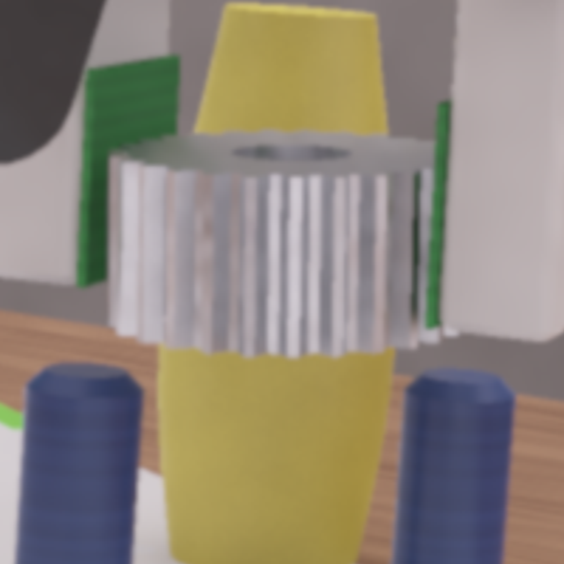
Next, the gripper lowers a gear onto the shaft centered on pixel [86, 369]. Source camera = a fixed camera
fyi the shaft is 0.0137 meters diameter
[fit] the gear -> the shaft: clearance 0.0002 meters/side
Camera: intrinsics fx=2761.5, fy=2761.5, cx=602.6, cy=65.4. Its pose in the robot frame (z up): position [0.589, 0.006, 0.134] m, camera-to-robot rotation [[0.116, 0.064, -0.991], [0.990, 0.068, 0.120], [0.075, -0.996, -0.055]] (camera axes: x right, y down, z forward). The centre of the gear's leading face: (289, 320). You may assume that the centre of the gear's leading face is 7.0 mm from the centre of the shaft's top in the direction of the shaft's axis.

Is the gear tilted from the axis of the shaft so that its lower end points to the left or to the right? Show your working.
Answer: Lower end at (289, 320)
10 mm back along its center line: (290, 235)
If it were straight, that would be at (295, 235)
The difference has a component of 4.8 px to the left
At about 8.66 px/mm, that's 4.8 / 8.66 = 0.6 mm
Its top leans asin(0.6 / 10) = 3° that way, so its lower end points to the right
=> right

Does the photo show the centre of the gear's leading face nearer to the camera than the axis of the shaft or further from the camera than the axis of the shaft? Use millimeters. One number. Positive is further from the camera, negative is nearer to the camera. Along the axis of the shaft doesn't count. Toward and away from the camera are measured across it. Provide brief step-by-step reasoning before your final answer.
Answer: Lower end at (289, 320), shaft at (86, 369)
Gap along the axis ≈ 7.0 mm
Pushed straight on, it lands at (285, 379)
Its miss has a component of 0.0 px further from the camera
Scale that way ≈ 1.52 px/mm
Offset = 0.0 / 1.52 = 0.0 mm
=> 0.0

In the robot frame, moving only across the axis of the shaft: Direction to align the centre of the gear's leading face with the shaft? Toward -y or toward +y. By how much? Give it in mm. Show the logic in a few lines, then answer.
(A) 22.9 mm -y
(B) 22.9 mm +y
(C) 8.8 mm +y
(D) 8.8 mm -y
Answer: Move to the right ≈ -22.9 mm, along [-0.02, 1.00, 0.00]
Move further from the camera ≈ 0.0 mm, along [-1.00, -0.02, 0.00]
y: -22.9 × 1.0 + 0.0 × -0.02 = -22.9 mm
=> A

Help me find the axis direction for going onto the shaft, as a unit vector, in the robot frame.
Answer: [0.00, 0.00, -1.00]

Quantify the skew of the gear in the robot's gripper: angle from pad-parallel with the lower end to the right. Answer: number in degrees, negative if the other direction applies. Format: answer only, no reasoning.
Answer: 2

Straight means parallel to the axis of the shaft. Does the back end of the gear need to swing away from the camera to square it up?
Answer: Yes

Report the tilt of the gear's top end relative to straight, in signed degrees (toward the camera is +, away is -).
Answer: +2°

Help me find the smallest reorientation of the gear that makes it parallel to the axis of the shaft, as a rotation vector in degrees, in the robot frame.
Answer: [-3, -2, 0]

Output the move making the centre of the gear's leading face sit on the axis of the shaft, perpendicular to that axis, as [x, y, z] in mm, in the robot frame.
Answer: [0.5, -22.9, 0.0]

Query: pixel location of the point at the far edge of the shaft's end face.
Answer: (88, 362)
